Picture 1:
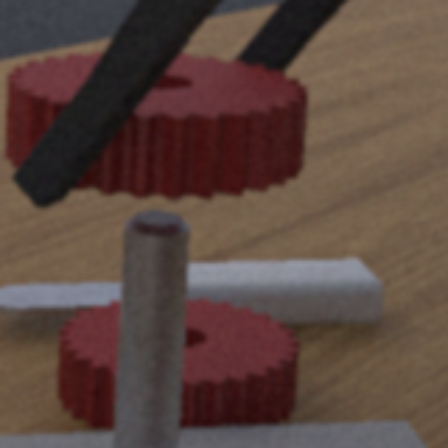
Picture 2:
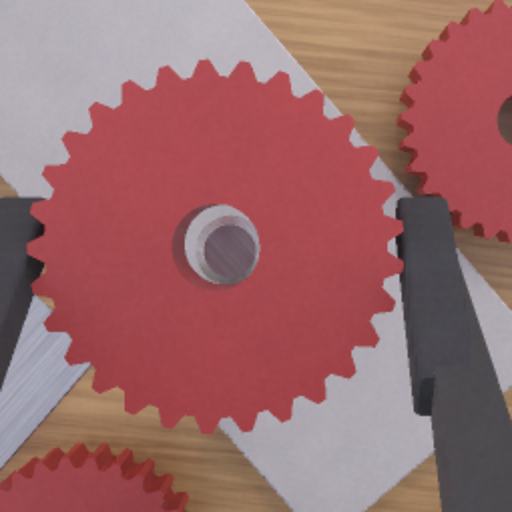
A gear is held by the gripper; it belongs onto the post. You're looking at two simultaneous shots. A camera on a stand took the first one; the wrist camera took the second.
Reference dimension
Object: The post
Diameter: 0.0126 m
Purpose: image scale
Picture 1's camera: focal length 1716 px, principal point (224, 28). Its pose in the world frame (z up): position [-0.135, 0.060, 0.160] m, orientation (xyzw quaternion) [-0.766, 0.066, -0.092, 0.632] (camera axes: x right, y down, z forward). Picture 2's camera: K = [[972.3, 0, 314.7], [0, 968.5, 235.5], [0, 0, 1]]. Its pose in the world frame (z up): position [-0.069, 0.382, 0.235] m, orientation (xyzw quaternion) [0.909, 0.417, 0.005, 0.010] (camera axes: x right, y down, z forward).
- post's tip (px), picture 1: (157, 217)
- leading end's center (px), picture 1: (154, 157)
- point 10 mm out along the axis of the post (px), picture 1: (160, 166)
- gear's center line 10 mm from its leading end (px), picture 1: (157, 106)
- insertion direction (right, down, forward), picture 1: [-0.06, 0.98, 0.18]
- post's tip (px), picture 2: (230, 251)
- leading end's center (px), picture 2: (224, 244)
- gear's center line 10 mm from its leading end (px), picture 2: (218, 246)
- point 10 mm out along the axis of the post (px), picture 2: (224, 253)
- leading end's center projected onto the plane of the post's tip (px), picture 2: (230, 242)
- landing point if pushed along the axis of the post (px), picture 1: (151, 215)
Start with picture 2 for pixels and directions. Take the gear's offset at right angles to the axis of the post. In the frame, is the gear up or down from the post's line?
It's up from the line in the frame.
